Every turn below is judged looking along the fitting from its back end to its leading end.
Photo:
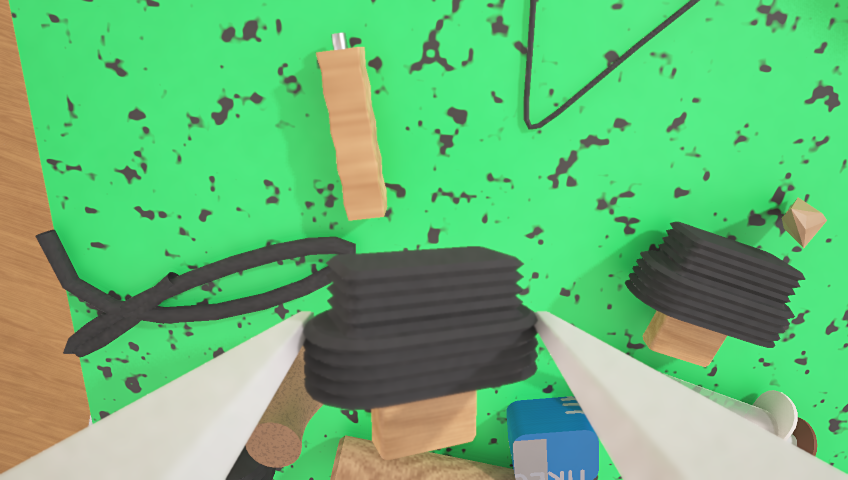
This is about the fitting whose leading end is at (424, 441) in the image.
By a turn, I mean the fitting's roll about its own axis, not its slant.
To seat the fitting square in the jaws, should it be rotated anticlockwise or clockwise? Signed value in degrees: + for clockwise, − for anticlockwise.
+22
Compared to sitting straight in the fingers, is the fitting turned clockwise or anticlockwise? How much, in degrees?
anticlockwise, 22 degrees
